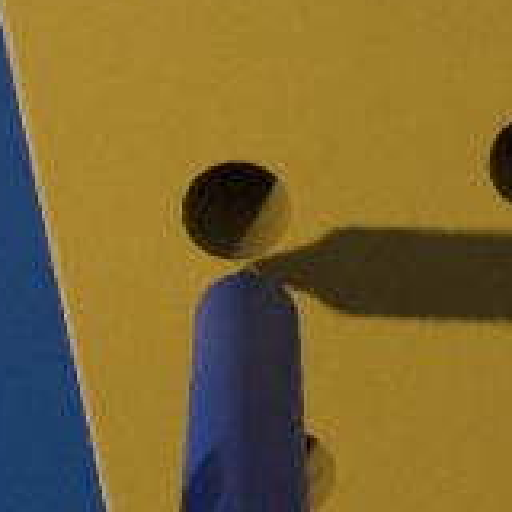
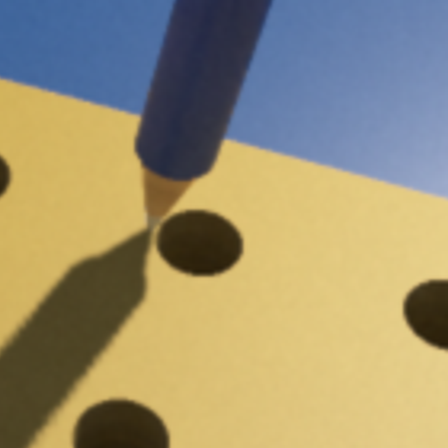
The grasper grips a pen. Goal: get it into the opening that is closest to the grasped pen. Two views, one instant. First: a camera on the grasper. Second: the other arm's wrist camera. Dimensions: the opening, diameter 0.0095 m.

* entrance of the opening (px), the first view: (236, 211)
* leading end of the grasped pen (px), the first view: (246, 268)
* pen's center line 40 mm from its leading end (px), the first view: (245, 462)
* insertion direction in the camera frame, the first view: [0.00, -0.33, 0.94]
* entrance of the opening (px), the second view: (199, 242)
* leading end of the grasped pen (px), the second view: (150, 227)
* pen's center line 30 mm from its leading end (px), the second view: (213, 30)
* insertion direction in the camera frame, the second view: [0.01, 0.67, 0.74]
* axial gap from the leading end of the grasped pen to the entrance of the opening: 0 mm
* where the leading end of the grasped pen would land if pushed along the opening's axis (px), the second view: (150, 228)
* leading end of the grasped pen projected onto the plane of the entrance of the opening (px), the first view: (246, 267)
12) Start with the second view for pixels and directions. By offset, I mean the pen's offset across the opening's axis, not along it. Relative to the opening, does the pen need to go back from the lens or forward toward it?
Forward toward the lens, 1 mm.
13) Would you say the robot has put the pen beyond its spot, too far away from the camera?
Yes
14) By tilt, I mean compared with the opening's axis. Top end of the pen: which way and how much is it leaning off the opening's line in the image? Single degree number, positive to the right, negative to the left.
7°
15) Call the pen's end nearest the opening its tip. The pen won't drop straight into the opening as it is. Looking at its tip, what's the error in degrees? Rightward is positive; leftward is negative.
-7°
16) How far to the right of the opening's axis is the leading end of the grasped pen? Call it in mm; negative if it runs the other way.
-5
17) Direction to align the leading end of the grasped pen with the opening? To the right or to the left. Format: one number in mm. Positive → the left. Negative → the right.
-5
